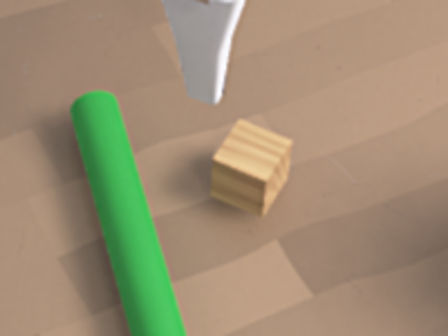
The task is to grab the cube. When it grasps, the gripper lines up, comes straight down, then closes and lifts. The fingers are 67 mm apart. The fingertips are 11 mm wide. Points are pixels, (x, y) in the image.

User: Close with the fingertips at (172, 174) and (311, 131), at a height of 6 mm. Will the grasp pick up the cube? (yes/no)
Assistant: no
